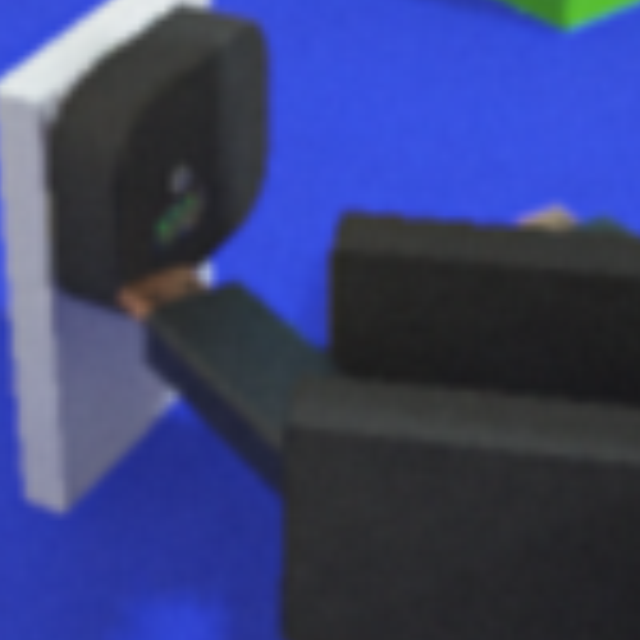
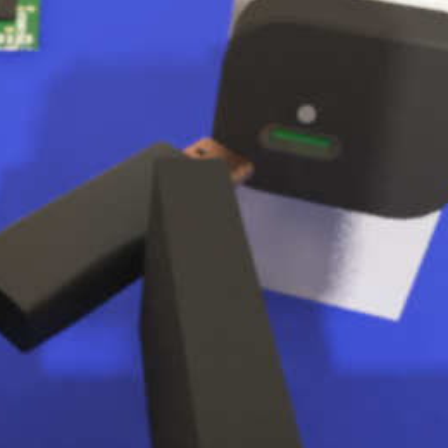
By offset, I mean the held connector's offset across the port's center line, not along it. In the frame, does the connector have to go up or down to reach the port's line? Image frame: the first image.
It has to go up in the frame.

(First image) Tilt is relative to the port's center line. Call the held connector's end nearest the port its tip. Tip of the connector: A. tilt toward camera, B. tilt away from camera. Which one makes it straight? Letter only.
A

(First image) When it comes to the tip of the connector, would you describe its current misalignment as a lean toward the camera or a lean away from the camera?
Away

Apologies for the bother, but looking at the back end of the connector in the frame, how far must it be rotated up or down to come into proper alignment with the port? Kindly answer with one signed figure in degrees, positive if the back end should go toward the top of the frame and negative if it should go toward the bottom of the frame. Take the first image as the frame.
+17°

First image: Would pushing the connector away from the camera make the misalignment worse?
No

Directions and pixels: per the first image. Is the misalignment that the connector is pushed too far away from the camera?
No
